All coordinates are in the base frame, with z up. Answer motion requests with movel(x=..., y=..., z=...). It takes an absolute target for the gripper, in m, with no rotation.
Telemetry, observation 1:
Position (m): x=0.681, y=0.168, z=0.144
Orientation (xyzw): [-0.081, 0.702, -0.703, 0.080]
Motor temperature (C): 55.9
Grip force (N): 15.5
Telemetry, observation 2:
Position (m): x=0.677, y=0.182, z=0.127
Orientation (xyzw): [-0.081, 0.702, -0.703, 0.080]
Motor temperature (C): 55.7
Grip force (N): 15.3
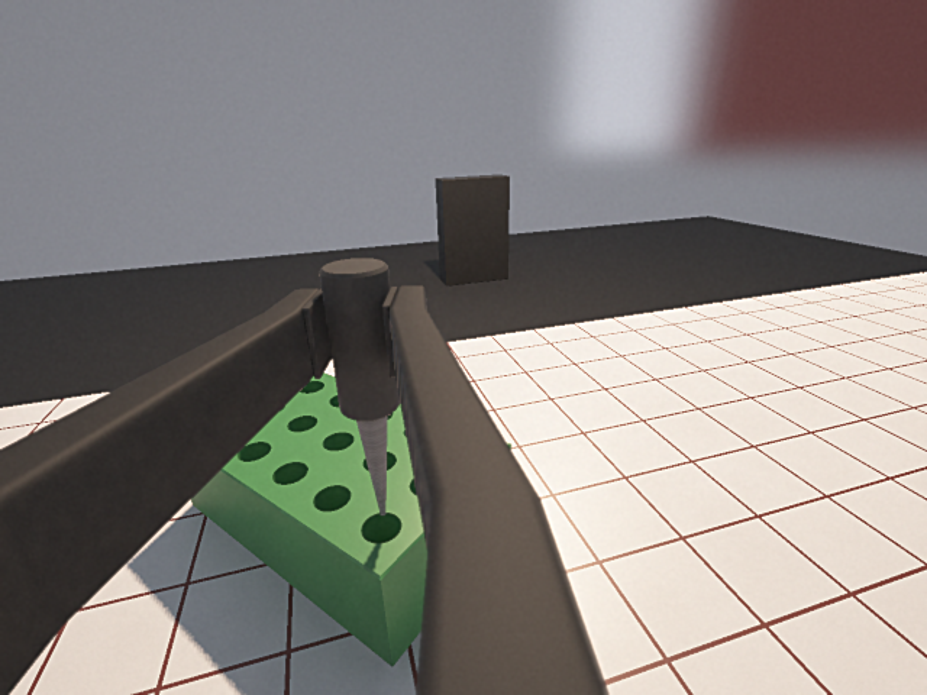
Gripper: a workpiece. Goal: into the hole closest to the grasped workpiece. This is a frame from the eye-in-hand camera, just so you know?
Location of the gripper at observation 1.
x=0.681, y=0.168, z=0.144

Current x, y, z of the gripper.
x=0.677, y=0.182, z=0.127

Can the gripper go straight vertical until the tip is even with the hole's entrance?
movel(x=0.677, y=0.182, z=0.119)
